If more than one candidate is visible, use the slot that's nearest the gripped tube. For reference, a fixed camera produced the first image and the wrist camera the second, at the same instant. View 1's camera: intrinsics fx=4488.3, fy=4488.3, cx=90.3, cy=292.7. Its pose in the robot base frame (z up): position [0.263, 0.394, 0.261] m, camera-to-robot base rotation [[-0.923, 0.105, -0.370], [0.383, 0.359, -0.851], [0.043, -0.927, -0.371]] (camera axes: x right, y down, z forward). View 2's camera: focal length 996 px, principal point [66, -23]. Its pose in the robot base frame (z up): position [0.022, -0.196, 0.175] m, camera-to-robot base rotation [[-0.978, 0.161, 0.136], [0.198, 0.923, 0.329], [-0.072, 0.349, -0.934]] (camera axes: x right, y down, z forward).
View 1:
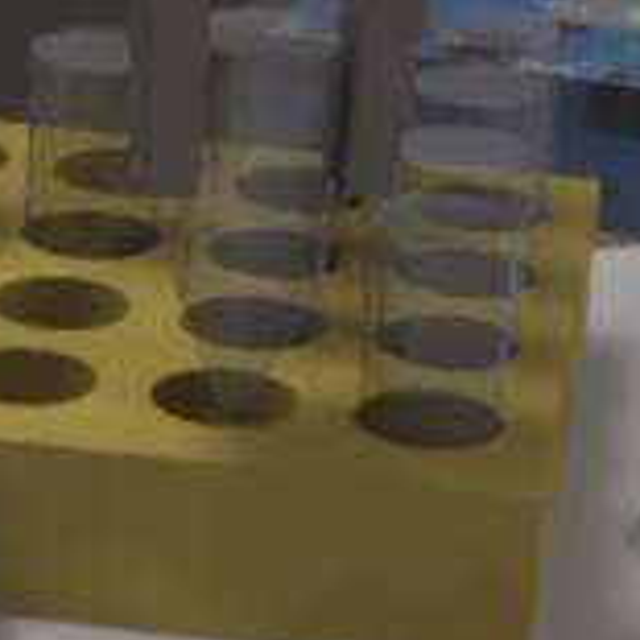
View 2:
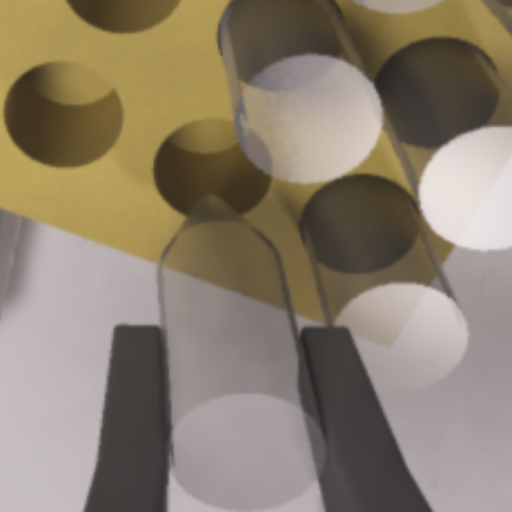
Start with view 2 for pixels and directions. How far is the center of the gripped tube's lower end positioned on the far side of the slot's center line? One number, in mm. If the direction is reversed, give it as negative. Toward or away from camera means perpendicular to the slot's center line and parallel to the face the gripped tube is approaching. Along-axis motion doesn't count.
5.8
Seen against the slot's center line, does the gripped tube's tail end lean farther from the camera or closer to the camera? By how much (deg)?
Farther, 1.8 degrees
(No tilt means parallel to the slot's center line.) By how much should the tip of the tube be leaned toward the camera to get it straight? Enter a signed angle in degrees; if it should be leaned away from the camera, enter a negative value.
-1.8°
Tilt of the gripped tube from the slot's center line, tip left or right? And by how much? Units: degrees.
Left, 1.1 degrees
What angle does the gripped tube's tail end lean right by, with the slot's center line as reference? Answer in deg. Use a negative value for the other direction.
1.1
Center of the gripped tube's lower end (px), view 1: [233, 402]
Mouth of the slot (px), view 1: [225, 397]
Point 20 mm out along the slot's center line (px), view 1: [233, 258]
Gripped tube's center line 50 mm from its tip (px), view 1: [267, 47]
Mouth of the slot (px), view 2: [212, 170]
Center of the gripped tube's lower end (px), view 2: [210, 206]
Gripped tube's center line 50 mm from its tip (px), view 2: [244, 442]
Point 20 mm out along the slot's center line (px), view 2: [221, 240]
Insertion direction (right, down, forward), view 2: [0.07, -0.35, 0.93]
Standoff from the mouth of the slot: 1.9 mm
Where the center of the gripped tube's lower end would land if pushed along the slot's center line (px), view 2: [209, 200]
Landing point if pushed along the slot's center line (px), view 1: [233, 415]
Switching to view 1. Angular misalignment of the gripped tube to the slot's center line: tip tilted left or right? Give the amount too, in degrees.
Left, 1.7 degrees
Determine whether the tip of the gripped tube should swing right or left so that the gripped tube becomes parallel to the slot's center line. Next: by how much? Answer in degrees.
Right, 1.7 degrees
